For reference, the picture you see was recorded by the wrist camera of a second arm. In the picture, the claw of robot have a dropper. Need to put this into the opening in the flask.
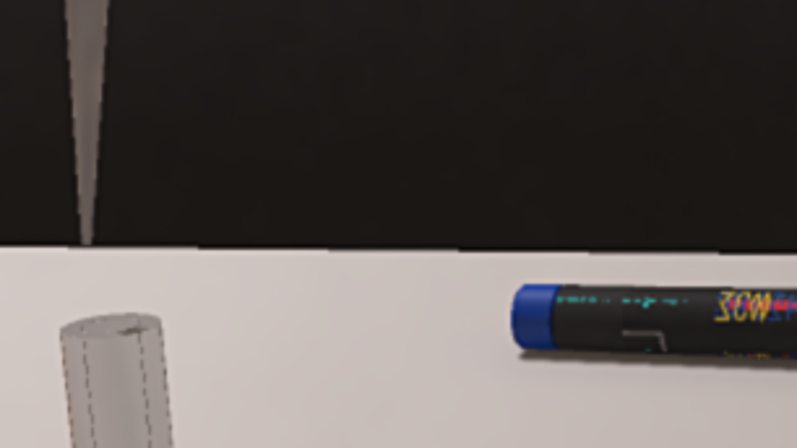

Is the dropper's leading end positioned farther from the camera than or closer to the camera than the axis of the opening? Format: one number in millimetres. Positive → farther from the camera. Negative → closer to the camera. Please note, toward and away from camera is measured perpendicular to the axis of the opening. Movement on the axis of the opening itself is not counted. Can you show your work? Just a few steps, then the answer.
Lower end at (86, 244), opening at (110, 325)
Gap along the axis ≈ 9.3 mm
Pushed straight in, it lands at (94, 316)
Its miss has a component of 11.2 px farther from the camera
Scale that way ≈ 1.82 px/mm
Offset = 11.2 / 1.82 = 6.2 mm
Answer: 6.2
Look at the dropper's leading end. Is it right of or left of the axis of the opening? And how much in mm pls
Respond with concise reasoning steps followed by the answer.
Lower end at (86, 244), opening at (110, 325)
Gap along the axis ≈ 9.3 mm
Pushed straight in, it lands at (94, 316)
Its miss has a component of 15.2 px left
Scale that way ≈ 7.99 px/mm
Offset = 15.2 / 7.99 = 1.9 mm
Answer: 1.9 mm left
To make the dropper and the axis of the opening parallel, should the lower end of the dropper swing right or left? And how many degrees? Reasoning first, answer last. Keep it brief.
Lower end at (86, 244)
20 mm back along its center line: (86, 83)
If it were straight, that would be at (70, 85)
The difference has a component of 16.6 px right
At about 8.14 px/mm, that's 16.6 / 8.14 = 2.0 mm
Its back end leans asin(2.0 / 20) = 6° that way, so its lower end points left
Answer: 6 degrees right
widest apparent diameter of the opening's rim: 58 px
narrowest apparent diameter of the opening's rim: 13 px
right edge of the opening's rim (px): (139, 322)
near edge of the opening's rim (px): (111, 332)
